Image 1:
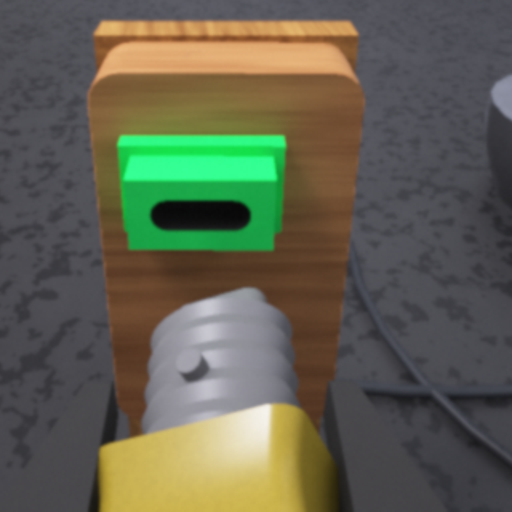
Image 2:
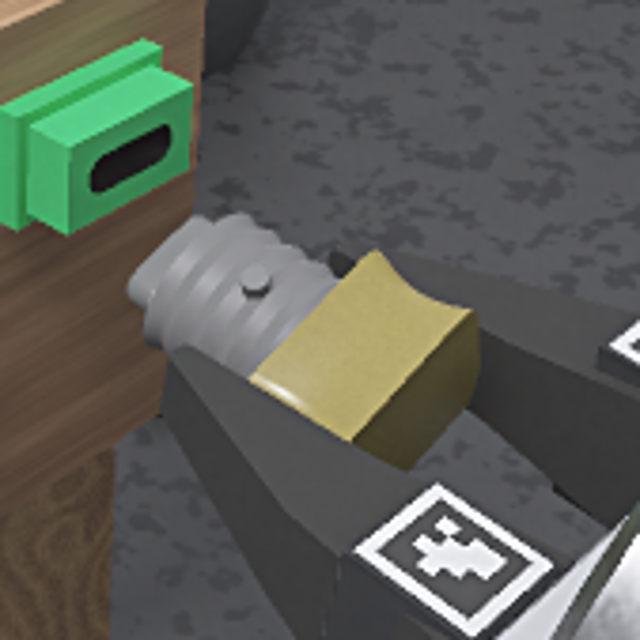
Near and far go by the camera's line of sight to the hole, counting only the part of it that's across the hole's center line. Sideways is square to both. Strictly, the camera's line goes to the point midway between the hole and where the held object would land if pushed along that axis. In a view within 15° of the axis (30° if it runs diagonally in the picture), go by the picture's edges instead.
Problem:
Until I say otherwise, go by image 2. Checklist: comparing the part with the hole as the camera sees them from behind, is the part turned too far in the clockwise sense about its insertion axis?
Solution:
No
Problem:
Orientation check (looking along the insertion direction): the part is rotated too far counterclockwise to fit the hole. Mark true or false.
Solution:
True
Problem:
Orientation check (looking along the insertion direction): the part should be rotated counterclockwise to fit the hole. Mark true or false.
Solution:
False
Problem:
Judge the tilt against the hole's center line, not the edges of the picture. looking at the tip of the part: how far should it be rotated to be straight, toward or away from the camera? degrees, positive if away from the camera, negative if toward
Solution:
+4.7°
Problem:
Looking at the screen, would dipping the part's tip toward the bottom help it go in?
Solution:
Yes
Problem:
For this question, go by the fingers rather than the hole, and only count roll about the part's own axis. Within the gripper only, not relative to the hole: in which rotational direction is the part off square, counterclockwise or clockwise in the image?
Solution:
Counterclockwise
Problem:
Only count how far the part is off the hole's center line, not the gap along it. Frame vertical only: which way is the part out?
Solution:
Toward the bottom
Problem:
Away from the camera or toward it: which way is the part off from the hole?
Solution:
away
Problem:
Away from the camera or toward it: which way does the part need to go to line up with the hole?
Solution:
toward
